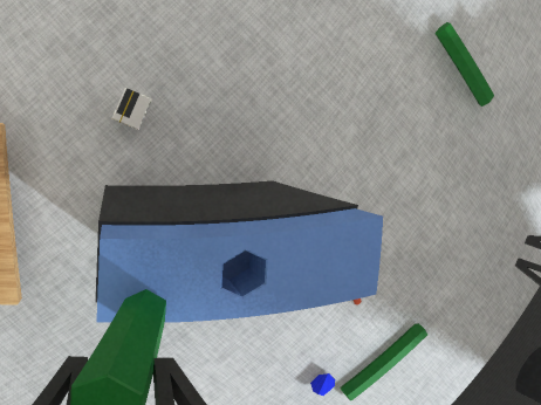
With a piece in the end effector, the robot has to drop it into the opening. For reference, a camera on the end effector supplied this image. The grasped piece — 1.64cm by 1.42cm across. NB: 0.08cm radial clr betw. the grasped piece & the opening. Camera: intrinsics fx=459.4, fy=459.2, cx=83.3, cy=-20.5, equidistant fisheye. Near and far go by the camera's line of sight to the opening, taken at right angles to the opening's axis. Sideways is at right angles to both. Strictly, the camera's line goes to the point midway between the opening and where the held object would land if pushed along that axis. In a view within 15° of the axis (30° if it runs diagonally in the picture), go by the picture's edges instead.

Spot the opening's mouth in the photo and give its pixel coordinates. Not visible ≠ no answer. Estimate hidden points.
[244, 274]
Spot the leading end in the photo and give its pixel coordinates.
[145, 309]
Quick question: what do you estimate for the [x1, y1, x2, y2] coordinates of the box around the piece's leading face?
[125, 291, 164, 327]
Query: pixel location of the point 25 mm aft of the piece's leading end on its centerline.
[136, 332]
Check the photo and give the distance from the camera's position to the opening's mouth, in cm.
17.6 cm
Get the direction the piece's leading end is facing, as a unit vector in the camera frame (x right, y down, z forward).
[0.23, 0.40, 0.89]
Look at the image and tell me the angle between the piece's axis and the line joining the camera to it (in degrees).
17.9
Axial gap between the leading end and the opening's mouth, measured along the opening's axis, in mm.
2 mm
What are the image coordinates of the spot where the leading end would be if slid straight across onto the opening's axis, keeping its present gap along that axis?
[245, 275]
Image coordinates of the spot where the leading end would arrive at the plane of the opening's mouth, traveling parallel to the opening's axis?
[144, 308]
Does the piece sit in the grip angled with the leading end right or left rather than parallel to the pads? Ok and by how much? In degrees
9.3 degrees right
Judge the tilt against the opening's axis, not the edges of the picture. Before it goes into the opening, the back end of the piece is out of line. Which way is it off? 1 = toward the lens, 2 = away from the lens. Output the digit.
1
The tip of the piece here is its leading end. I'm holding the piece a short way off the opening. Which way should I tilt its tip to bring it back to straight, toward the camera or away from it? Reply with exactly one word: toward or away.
toward
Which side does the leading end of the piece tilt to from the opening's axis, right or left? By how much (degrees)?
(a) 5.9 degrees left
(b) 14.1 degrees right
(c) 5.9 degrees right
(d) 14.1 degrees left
c
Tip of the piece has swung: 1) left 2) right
2
